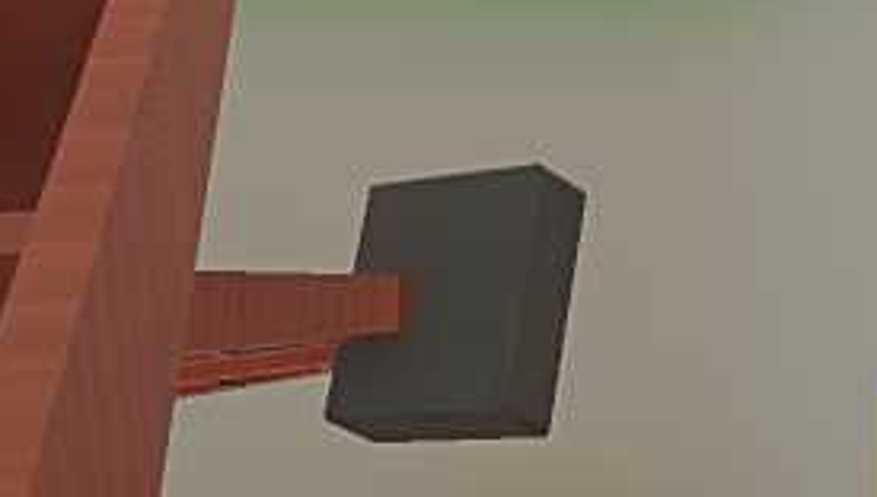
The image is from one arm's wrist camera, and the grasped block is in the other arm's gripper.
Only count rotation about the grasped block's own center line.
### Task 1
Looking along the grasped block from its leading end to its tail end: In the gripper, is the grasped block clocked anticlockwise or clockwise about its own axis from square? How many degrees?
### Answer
14 degrees clockwise
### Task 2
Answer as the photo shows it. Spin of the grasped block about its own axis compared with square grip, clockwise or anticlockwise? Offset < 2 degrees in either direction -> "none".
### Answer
clockwise
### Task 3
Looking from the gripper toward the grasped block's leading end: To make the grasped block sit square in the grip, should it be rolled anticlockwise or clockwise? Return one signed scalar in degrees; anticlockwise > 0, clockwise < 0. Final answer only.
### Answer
-14
